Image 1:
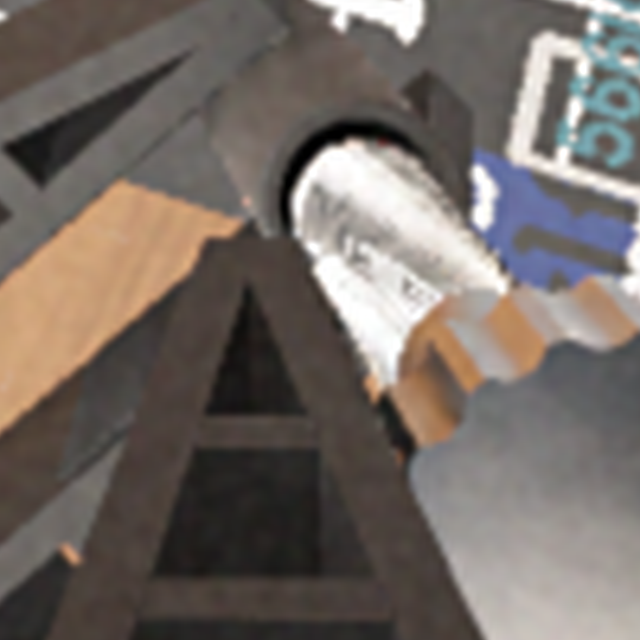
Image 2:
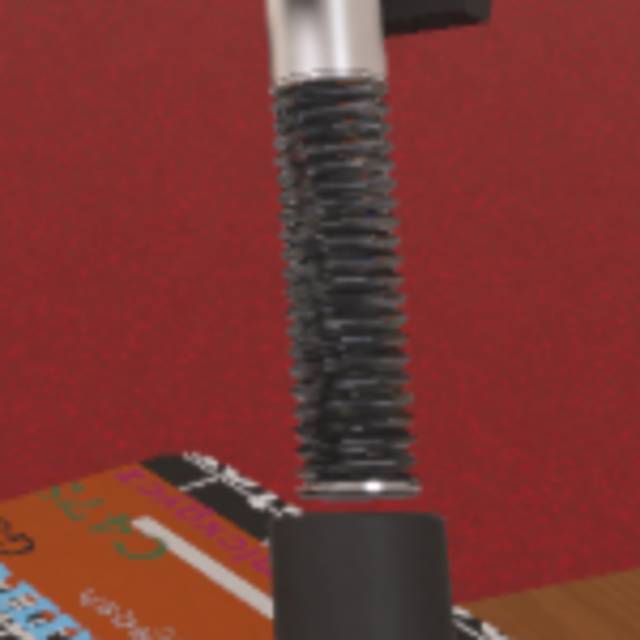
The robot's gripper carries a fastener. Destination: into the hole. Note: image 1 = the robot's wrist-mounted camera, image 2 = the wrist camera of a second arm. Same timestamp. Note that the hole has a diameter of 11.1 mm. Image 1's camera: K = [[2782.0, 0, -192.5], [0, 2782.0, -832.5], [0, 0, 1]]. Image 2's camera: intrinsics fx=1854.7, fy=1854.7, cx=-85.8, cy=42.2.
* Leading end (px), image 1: (366, 214)
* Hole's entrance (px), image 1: (360, 201)
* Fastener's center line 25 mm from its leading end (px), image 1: (448, 329)
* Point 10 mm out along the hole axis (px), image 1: (389, 242)
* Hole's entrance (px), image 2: (355, 516)
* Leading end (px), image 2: (359, 496)
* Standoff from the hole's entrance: 0.002 m
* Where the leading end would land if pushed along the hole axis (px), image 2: (360, 516)
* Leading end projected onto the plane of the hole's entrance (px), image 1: (362, 207)
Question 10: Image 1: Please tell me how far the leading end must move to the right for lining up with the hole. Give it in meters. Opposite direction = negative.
0.000
